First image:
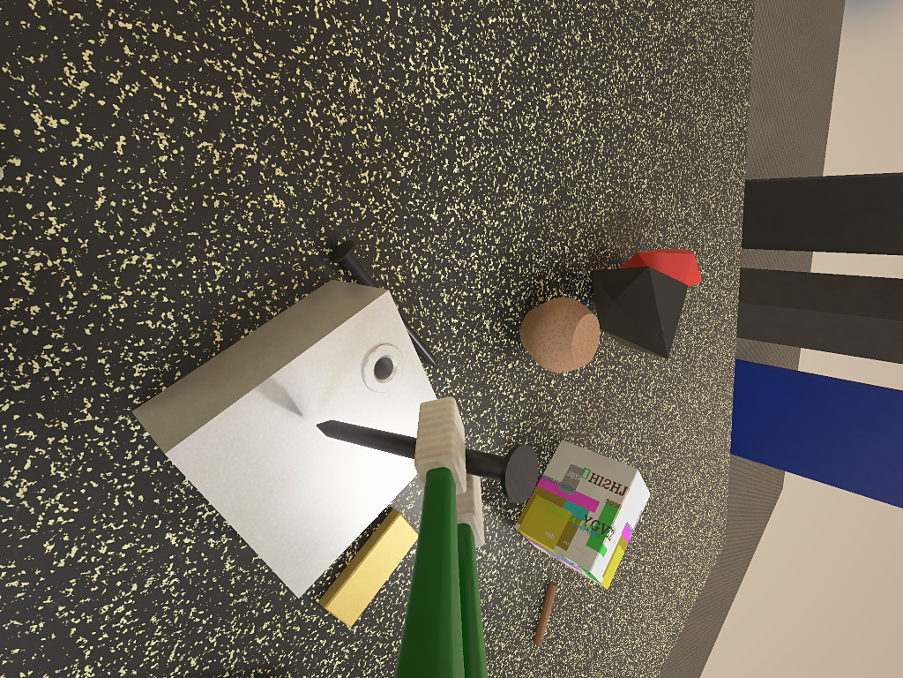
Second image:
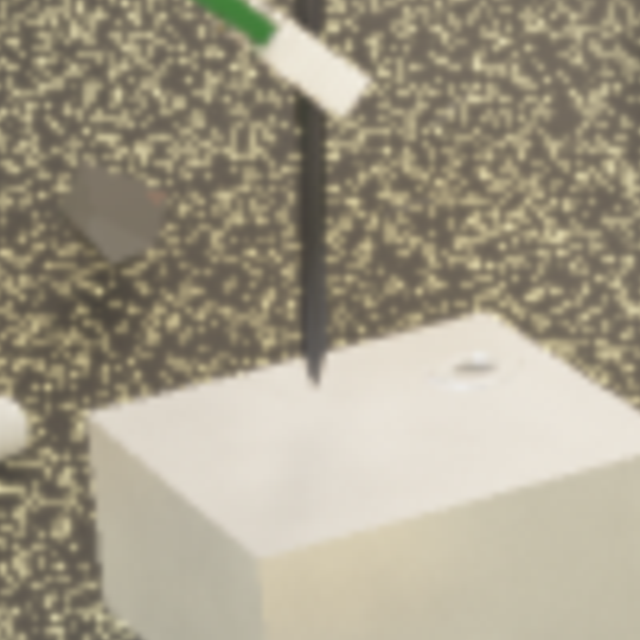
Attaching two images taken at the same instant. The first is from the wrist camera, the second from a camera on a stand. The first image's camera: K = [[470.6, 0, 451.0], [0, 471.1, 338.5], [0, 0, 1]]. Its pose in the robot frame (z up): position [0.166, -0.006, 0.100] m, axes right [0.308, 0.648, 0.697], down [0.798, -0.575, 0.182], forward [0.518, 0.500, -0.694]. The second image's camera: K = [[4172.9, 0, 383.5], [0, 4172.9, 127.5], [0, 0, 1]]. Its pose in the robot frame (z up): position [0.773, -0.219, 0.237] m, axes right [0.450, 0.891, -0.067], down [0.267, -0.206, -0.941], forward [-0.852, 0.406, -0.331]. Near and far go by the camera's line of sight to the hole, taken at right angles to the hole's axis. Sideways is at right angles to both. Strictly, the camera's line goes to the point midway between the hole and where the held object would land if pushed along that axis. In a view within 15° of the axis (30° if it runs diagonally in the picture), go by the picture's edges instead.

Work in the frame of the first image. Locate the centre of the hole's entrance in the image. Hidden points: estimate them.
[385, 369]
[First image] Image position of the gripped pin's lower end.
[317, 425]
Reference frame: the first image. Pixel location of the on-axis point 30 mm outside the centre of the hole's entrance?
[455, 395]
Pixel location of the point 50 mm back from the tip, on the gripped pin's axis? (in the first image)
[452, 457]
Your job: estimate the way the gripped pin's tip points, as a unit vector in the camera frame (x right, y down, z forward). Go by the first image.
[-0.73, 0.00, 0.69]
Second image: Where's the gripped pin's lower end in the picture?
[314, 389]
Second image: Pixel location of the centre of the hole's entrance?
[473, 364]
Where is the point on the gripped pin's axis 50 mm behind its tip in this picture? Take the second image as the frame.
[310, 63]
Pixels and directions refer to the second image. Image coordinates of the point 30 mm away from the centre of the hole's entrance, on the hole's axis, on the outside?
[461, 182]
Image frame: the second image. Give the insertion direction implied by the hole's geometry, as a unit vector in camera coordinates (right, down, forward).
[0.07, 0.94, 0.33]
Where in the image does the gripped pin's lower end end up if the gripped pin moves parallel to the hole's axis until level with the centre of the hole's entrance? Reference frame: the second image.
[315, 400]
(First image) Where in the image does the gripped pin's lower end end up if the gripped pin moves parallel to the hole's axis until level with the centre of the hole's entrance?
[313, 423]
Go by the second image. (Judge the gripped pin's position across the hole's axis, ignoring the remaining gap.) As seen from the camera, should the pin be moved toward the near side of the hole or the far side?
far
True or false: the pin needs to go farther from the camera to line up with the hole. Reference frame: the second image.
True
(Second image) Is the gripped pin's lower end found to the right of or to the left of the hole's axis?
Left
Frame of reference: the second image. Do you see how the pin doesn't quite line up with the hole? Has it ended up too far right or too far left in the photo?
It's ended up too far left.
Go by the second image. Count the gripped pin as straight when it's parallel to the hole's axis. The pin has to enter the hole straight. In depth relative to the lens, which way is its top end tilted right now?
Away from the lens
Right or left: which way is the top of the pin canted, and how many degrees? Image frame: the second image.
Right, 3 degrees
